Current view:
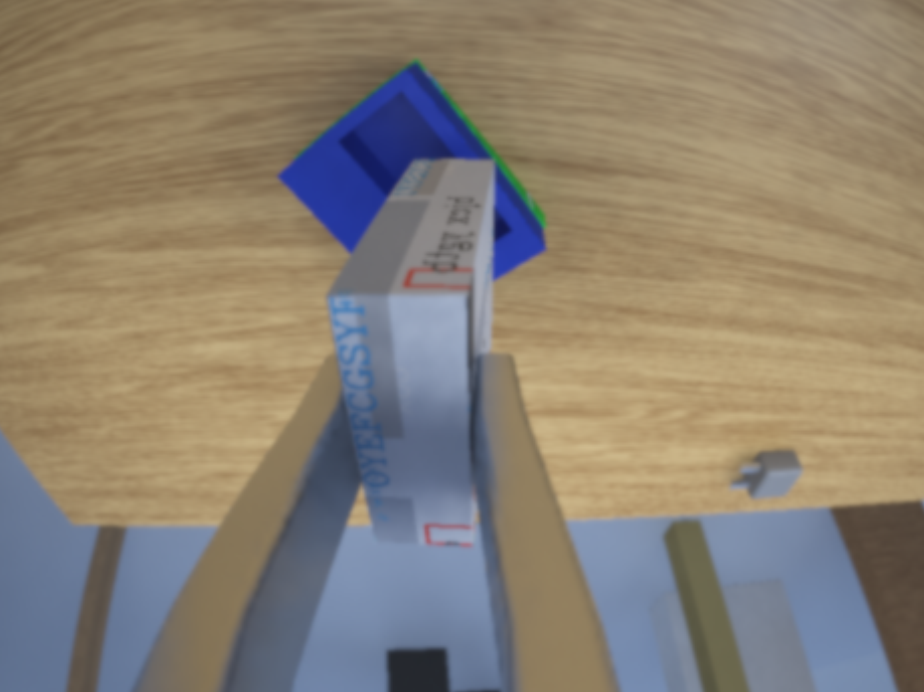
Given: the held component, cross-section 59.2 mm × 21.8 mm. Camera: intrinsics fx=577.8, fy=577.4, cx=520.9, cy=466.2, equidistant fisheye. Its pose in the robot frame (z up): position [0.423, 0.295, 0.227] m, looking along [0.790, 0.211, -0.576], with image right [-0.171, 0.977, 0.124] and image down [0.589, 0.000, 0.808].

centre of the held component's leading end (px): (455, 255)
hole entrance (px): (426, 184)
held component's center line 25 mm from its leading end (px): (445, 293)
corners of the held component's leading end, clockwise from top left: (414, 159), (494, 159), (491, 340), (424, 338)
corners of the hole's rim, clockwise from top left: (337, 141), (401, 90), (512, 230), (450, 270)
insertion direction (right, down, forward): [-0.02, -0.72, 0.70]
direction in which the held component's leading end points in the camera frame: [0.01, -0.70, 0.71]
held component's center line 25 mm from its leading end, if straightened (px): (448, 295)
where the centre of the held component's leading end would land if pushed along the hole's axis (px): (465, 202)
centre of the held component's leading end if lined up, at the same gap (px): (407, 234)
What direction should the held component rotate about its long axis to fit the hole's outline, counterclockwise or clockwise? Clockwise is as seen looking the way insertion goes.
counterclockwise
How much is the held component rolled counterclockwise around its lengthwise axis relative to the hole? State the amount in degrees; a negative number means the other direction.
-36
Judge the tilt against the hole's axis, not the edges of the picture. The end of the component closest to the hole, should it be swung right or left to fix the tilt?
It should be swung left.
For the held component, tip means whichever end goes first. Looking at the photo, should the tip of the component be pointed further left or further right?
It should be pointed further left.
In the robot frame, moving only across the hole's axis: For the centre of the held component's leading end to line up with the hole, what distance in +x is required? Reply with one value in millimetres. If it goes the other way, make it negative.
-5.1
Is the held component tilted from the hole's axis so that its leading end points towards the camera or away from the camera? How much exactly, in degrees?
away, 1°
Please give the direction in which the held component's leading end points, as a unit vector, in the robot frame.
[0.15, 0.16, -0.98]
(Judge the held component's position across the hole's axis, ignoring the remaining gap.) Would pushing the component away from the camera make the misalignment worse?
Yes
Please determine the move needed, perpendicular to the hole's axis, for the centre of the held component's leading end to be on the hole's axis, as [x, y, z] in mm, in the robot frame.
[-5.1, -14.5, -2.6]
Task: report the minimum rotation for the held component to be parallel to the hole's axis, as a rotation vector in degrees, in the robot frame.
[-2, 1, 0]
